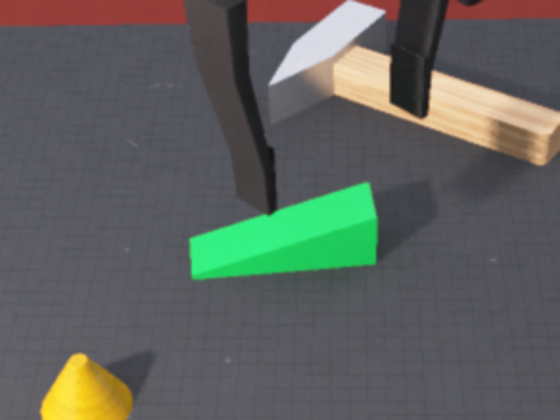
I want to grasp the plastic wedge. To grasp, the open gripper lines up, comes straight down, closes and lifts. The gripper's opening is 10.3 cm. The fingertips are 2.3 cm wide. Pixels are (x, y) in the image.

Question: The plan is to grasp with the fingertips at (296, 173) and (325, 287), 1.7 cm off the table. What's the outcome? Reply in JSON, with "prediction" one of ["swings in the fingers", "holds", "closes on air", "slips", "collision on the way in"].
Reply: {"prediction": "holds"}
